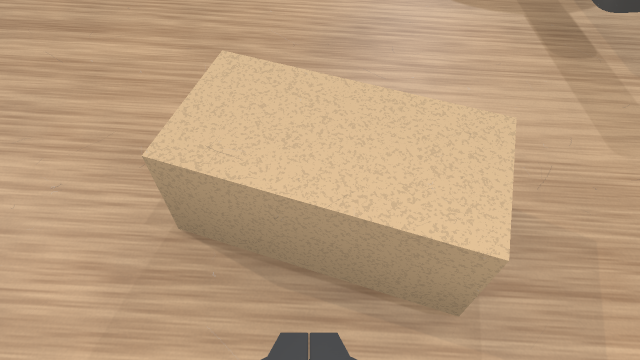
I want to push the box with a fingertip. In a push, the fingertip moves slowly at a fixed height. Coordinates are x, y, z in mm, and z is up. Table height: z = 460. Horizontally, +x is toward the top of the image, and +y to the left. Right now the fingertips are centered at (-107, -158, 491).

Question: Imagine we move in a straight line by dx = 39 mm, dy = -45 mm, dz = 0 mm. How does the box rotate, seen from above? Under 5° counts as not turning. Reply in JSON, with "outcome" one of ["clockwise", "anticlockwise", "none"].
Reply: {"outcome": "anticlockwise"}
